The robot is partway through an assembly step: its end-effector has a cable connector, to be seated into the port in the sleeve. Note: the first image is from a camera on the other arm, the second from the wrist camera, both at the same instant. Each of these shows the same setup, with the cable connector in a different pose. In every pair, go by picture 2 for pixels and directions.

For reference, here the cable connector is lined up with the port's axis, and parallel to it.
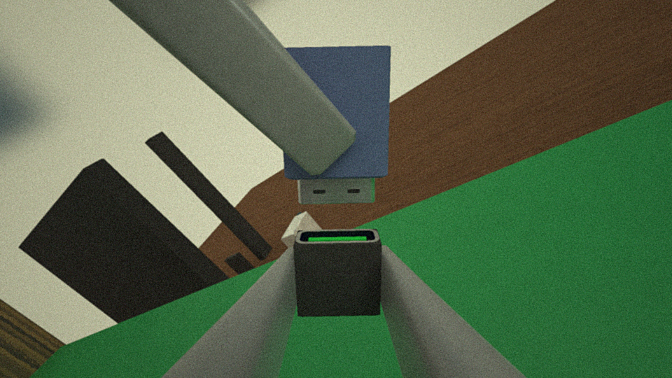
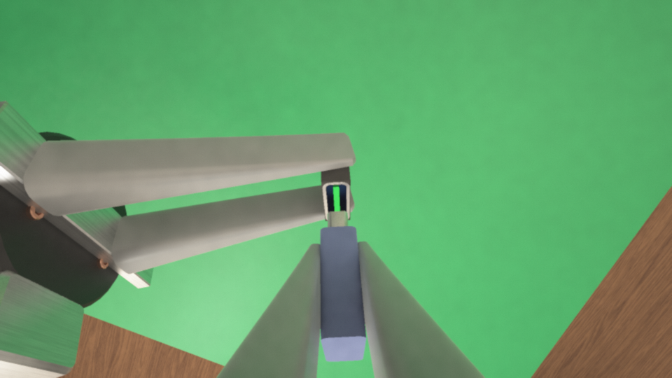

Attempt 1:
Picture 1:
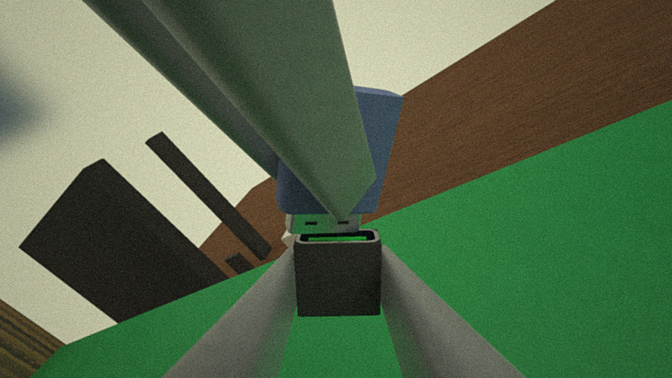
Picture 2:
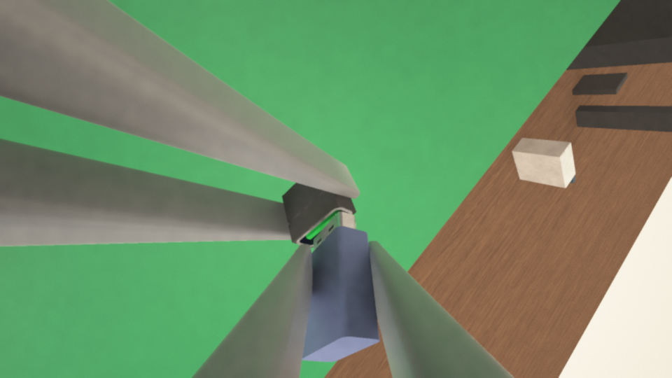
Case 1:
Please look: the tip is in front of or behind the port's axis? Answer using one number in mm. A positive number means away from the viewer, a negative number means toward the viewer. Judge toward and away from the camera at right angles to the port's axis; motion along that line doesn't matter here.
-2.8
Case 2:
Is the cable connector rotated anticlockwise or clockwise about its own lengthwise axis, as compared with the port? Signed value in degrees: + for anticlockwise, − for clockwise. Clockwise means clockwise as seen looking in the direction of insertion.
18
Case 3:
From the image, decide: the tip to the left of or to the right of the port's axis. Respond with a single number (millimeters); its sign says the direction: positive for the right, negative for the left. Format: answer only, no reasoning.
3.1
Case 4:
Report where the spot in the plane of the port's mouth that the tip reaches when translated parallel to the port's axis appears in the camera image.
[331, 221]
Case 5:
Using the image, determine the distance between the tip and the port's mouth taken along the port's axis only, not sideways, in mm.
2.9

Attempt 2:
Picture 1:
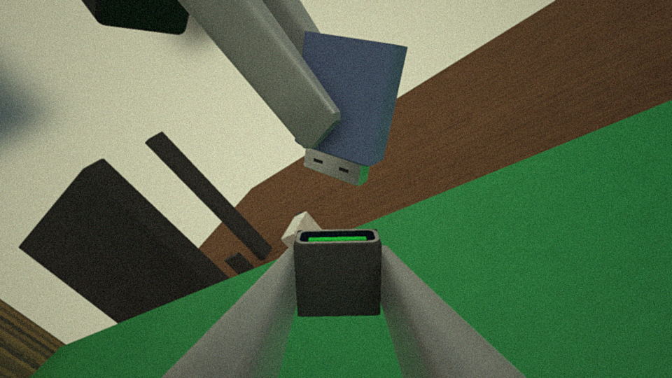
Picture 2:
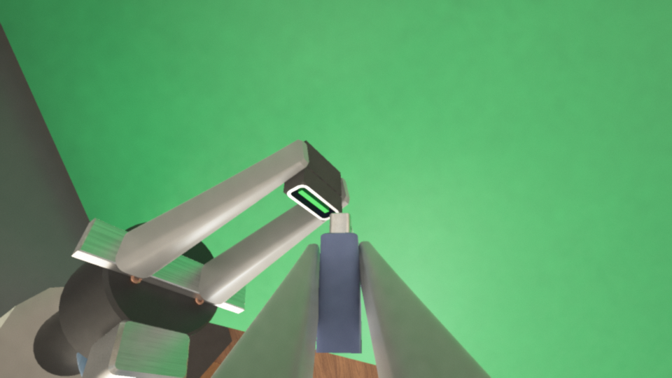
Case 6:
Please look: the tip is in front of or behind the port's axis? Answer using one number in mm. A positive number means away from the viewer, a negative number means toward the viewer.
-8.4
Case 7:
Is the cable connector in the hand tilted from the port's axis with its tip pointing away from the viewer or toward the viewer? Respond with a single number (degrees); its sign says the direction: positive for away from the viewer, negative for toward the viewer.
-13
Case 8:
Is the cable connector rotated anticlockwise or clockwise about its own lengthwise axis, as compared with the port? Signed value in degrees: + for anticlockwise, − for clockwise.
-31
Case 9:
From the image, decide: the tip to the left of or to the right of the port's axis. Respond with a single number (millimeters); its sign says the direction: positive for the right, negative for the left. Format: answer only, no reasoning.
10.2
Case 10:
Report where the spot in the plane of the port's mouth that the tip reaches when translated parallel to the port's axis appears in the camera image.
[340, 189]
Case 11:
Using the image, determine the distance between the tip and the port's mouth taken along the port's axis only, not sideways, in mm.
15.5

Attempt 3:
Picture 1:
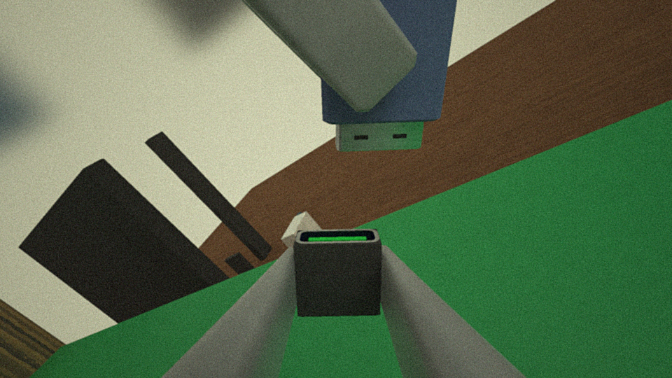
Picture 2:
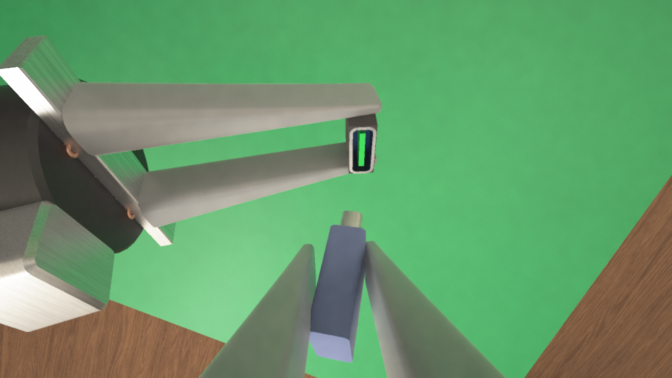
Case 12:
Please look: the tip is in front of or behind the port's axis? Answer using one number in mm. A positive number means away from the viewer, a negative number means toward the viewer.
10.0
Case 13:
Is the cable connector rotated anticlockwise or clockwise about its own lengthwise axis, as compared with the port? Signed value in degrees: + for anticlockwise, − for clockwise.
2
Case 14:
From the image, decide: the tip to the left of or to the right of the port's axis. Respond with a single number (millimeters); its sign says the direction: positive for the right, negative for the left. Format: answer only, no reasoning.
-6.0
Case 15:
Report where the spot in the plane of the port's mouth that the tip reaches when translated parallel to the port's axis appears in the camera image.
[348, 171]
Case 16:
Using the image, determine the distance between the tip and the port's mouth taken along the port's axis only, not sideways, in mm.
26.4

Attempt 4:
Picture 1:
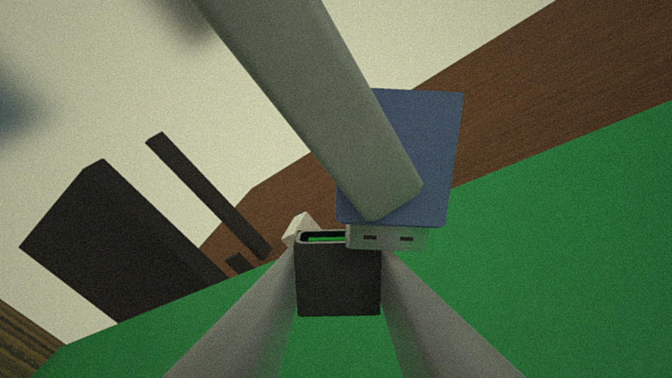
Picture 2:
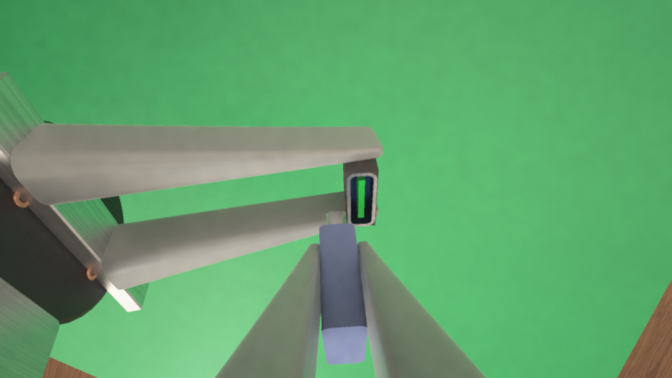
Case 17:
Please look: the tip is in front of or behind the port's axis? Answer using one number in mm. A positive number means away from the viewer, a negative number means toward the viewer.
11.9
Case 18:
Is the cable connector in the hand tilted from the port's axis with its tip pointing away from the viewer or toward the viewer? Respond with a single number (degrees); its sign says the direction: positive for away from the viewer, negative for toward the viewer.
-4
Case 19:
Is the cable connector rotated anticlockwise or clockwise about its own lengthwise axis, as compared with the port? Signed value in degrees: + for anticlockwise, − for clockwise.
0
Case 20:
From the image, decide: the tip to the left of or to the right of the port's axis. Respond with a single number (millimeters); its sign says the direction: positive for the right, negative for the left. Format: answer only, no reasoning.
-9.1
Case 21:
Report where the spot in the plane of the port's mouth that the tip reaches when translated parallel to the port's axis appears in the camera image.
[336, 228]
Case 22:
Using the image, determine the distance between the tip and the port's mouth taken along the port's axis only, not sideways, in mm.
0.9
